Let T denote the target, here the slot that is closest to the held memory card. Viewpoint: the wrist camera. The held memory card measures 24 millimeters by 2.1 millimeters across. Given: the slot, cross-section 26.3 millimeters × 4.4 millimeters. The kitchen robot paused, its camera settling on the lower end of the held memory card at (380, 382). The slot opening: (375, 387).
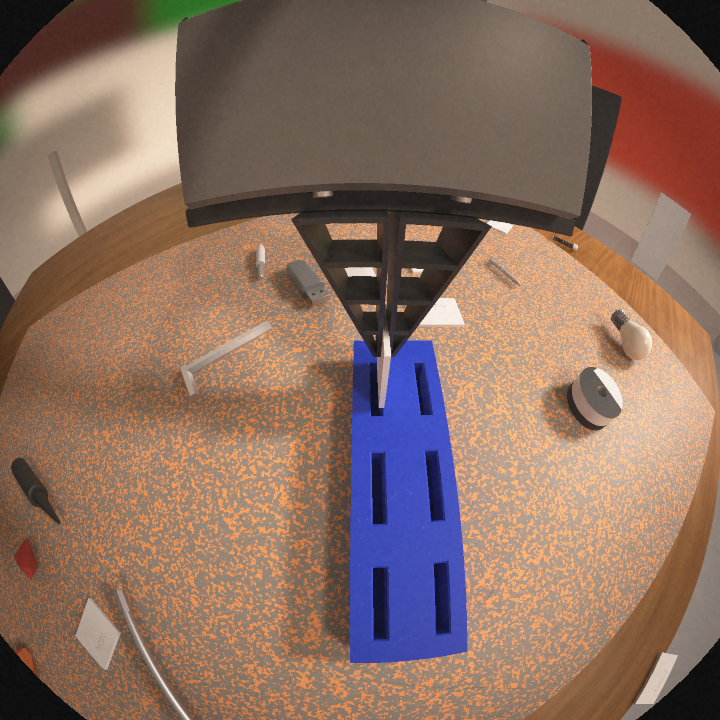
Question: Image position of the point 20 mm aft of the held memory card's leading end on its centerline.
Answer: (383, 351)
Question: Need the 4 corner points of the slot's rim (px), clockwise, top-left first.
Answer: (369, 362), (379, 362), (382, 415), (370, 415)
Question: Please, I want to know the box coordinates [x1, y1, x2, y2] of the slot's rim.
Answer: [369, 362, 382, 415]
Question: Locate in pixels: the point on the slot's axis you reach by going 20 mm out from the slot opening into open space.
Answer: (377, 356)
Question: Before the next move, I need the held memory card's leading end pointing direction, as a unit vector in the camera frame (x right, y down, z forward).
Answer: [0.00, 0.63, 0.77]
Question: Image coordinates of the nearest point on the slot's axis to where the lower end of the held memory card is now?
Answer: (375, 384)
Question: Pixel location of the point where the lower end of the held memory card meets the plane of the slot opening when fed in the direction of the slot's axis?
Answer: (380, 385)
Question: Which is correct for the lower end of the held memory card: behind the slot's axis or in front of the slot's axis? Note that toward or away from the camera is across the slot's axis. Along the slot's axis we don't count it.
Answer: behind
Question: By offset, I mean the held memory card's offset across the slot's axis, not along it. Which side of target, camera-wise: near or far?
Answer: Far.
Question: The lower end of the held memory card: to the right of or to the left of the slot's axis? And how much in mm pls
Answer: 1.7 mm right
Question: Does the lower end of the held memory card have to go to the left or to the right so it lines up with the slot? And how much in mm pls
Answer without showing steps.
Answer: 1.7 mm left
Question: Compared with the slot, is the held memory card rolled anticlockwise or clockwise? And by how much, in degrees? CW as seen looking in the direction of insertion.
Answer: 0 degrees
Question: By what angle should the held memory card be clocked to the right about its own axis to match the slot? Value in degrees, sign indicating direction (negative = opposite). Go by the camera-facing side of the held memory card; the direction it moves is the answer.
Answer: 0
